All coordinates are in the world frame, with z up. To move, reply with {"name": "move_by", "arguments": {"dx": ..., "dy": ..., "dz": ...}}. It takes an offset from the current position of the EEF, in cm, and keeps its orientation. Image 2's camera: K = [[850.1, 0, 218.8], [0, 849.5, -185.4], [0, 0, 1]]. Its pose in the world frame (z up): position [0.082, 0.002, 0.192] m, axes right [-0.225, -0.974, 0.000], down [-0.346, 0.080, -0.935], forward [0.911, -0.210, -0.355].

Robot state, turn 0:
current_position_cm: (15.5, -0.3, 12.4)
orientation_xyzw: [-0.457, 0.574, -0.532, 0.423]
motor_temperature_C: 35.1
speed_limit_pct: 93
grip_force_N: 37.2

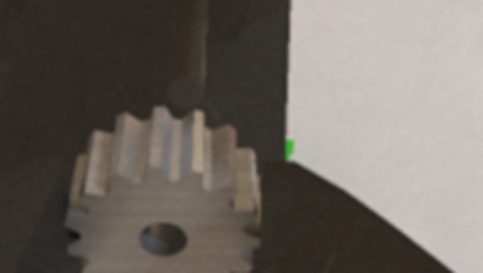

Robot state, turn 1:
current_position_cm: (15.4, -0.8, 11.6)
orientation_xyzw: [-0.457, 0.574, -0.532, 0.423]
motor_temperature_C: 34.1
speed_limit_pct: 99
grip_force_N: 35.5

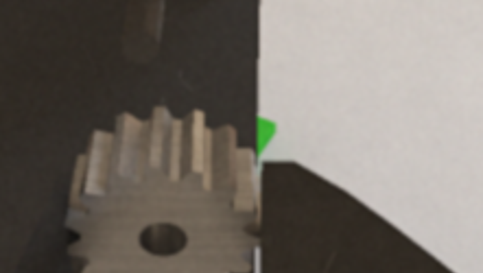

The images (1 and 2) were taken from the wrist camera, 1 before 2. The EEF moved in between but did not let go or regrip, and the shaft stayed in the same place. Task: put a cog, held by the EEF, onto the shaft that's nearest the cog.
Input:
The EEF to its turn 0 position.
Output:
{"name": "move_by", "arguments": {"dx": 0.1, "dy": 0.5, "dz": 0.8}}

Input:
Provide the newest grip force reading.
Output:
35.5 N
